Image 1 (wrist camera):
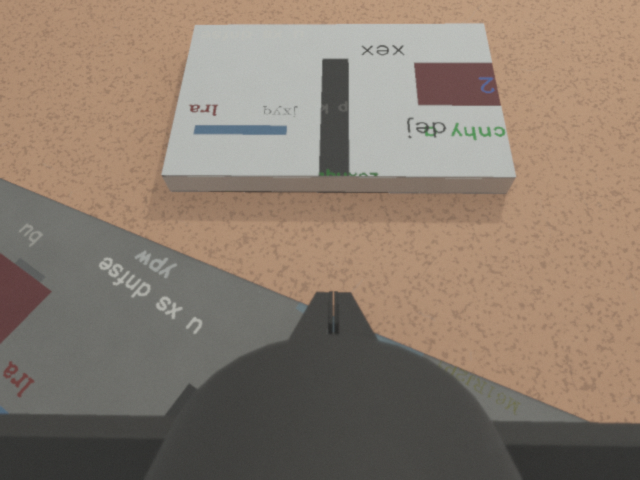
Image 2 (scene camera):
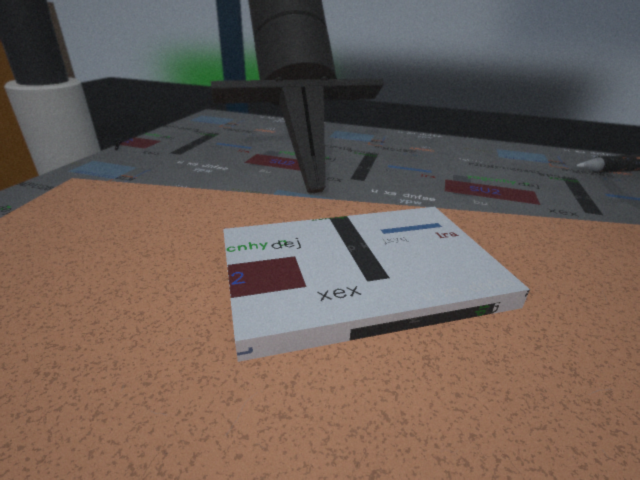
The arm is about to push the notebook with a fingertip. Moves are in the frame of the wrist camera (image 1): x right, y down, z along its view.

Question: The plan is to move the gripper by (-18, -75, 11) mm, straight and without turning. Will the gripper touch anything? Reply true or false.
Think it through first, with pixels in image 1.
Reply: Path of the gripper's tip: (333, 303) to (284, 94)
Height above the table: 6 mm to 32 mm
Nothing is in the way.
Answer: false
